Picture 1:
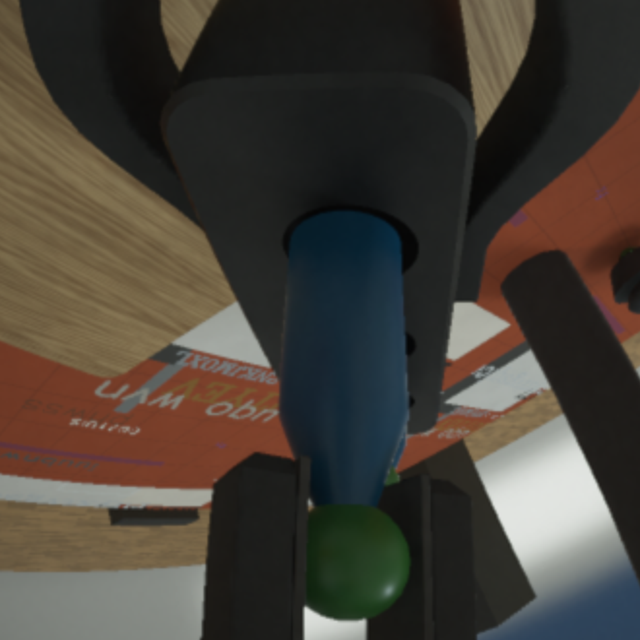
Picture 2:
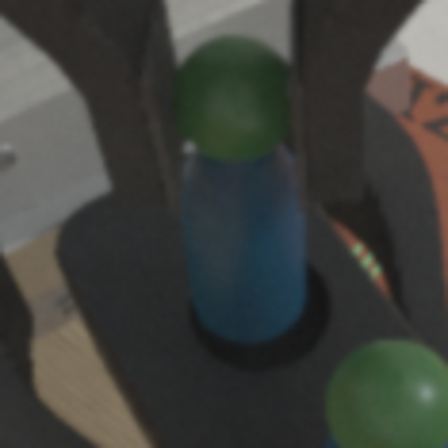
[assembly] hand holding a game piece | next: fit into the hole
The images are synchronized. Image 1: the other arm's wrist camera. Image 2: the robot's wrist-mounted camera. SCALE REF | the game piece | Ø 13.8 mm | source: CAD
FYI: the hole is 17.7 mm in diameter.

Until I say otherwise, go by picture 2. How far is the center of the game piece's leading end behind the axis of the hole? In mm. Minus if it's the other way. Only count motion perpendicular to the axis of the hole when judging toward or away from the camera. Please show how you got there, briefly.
Picture 2: leading end at (249, 295), hole at (260, 307)
Picture 1: leading end at (345, 242), hole at (350, 249)
Let g be the gap along the axis, d the offset away from picture 2's camera, and s the offset to the right in picture 2
s ≈ -1.1 mm
In picture 2 it looks 1.7 mm out along the axis: 0.48 g + 0.88 d + 0.01 s = 1.7
In picture 1 it looks -0.7 mm out along the axis: 0.81 g - 0.56 d + 0.14 s = -0.7
Solving: g = 0.5 mm, d = 1.7 mm
Final answer: 1.7
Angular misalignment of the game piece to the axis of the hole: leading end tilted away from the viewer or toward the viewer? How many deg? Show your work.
If it were straight, the game piece would be seen about 29° from end-on
It's seen about 30° from end-on
Its back end leans 30 - 29 = 1° away from the viewer, so its leading end points toward the viewer
Final answer: 1 deg toward
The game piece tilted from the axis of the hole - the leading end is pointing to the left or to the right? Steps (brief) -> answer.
Leading end at (249, 295)
30 mm back along its center line: (237, 147)
If it were straight, that would be at (225, 151)
The difference has a component of 13.3 px to the right
At about 9.82 px/mm, that's 13.3 / 9.82 = 1.4 mm
Its back end leans asin(1.4 / 30) = 3° that way, so its leading end points to the left
Final answer: left
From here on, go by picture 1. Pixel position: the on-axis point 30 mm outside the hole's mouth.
(337, 484)
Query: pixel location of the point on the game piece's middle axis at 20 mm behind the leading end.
(343, 394)
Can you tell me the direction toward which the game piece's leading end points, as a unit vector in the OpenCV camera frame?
[-0.06, -0.82, 0.57]
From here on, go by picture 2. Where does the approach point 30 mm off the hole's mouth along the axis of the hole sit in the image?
(238, 165)
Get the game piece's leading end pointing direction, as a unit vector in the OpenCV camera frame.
[-0.04, 0.64, 0.77]
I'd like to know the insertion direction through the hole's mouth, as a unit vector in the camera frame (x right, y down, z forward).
[0.00, 0.62, 0.78]
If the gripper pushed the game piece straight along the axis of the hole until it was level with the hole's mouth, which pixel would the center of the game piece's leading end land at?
(249, 297)
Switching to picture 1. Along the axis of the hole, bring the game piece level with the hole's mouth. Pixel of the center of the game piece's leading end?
(345, 240)
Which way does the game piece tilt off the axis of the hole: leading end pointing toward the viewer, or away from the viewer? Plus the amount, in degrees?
0 deg
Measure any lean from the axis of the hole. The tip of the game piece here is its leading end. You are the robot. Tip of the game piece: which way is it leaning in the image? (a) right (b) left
b
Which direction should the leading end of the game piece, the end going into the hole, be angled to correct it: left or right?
right
